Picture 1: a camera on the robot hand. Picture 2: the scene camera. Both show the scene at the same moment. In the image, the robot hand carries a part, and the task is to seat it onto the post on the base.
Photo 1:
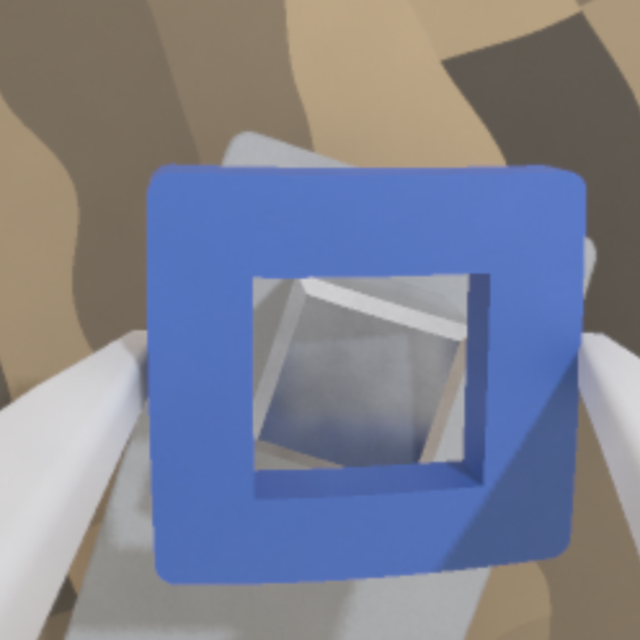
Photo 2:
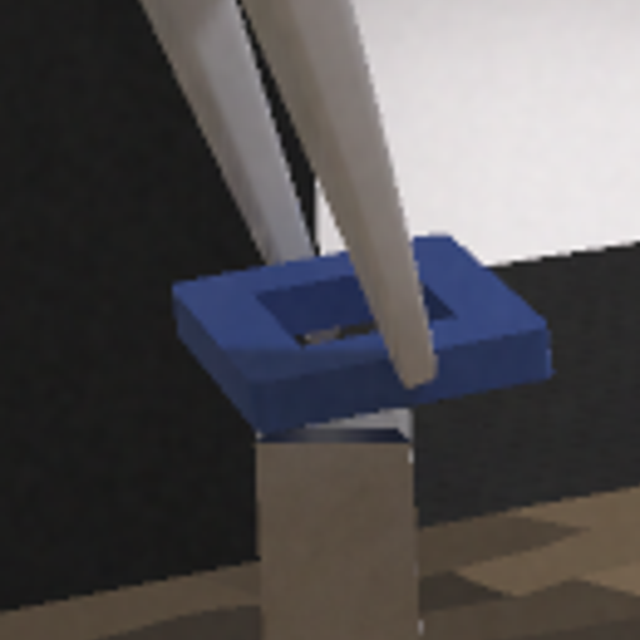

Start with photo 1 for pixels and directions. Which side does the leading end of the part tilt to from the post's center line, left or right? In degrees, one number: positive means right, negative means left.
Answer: -9

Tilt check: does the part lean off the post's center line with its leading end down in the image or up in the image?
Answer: up

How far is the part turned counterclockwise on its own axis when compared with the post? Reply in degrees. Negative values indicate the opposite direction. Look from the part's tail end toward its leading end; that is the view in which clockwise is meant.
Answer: 18

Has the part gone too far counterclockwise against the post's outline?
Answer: Yes

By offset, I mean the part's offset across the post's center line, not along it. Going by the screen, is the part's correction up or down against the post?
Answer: The correction is down on the screen.

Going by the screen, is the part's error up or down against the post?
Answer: The error is up on the screen.

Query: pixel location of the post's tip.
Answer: (359, 392)

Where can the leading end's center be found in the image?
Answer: (358, 367)

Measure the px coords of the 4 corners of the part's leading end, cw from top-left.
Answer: (150, 163), (558, 164), (544, 528), (156, 551)

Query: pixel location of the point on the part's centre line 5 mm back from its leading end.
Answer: (366, 380)

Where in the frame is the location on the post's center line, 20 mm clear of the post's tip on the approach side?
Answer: (362, 427)

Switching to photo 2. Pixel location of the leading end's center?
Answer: (359, 354)

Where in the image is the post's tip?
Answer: (333, 414)

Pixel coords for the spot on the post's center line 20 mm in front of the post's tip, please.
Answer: (327, 288)

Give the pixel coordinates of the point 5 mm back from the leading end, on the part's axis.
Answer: (355, 325)

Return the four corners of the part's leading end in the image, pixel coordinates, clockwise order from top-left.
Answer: (175, 333), (452, 279), (557, 378), (258, 436)

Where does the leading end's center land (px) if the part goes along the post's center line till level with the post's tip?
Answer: (362, 412)

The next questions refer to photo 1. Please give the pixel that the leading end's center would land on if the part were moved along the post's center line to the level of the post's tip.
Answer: (357, 355)

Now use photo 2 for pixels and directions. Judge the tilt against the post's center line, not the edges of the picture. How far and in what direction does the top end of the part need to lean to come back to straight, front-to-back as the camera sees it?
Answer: 11° away from the camera

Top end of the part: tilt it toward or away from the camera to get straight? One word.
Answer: away
